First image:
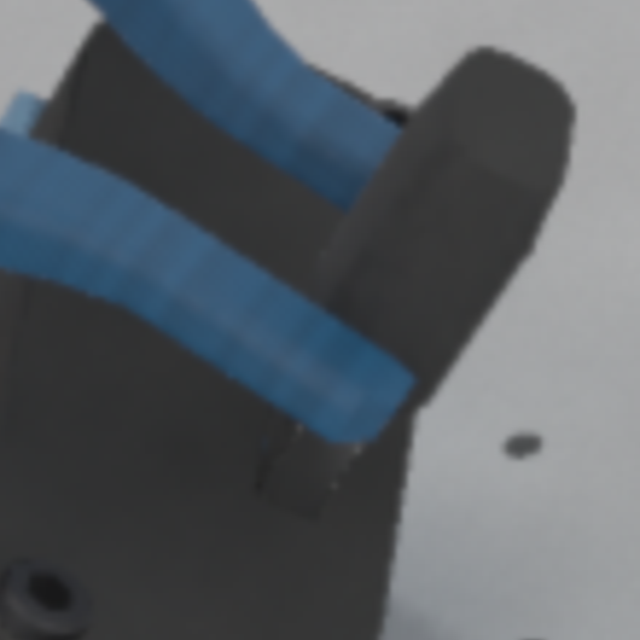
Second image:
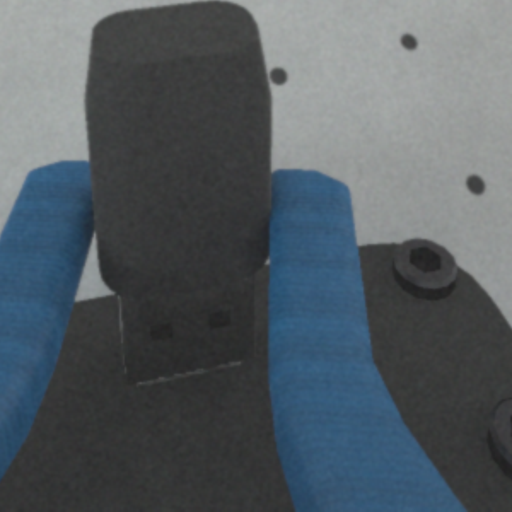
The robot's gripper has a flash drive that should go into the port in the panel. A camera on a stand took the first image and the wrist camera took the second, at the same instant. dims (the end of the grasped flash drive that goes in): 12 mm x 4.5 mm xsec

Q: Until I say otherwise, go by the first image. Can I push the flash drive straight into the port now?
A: Yes. It's lined up and straight, so guide it straight in.
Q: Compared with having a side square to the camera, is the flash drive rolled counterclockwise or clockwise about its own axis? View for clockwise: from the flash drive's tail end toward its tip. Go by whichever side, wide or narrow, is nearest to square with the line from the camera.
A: counterclockwise
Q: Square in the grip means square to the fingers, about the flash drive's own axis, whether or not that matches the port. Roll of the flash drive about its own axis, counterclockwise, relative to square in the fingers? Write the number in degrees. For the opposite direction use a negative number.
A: +16.9
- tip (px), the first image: (294, 451)
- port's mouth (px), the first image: (295, 452)
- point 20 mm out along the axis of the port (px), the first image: (421, 259)
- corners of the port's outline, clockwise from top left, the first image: (273, 381), (337, 409), (318, 523), (252, 495)
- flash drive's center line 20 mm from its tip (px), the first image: (421, 258)
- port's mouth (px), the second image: (186, 351)
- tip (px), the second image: (188, 350)
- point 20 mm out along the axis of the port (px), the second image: (179, 176)
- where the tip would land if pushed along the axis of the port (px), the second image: (188, 352)
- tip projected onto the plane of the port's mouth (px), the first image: (293, 452)
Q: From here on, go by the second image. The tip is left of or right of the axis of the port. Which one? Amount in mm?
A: 0.2 mm right
